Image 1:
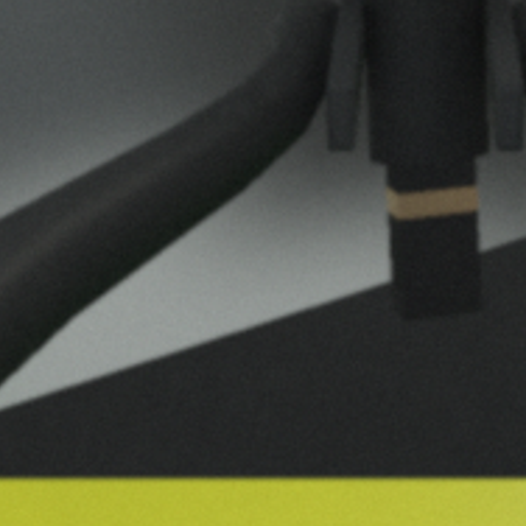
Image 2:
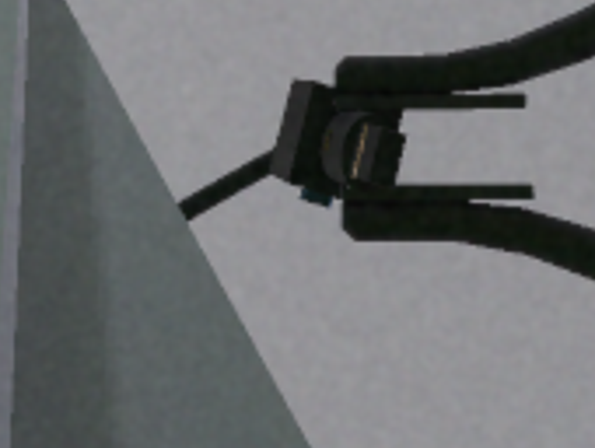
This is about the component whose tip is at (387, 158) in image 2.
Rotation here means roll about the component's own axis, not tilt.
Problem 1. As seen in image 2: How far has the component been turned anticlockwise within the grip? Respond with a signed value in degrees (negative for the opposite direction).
-17

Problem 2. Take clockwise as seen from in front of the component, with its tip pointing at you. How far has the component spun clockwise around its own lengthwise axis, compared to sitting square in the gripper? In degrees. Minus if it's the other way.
+17

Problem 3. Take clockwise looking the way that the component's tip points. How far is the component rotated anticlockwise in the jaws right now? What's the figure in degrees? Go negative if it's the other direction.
+17

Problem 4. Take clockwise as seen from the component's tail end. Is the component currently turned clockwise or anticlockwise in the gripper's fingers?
anticlockwise
